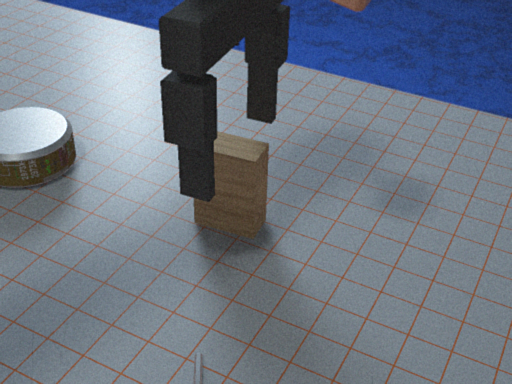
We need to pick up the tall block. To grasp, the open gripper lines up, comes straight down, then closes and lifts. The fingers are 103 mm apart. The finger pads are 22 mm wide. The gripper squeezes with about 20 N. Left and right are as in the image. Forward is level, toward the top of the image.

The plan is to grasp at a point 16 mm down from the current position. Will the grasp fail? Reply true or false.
false
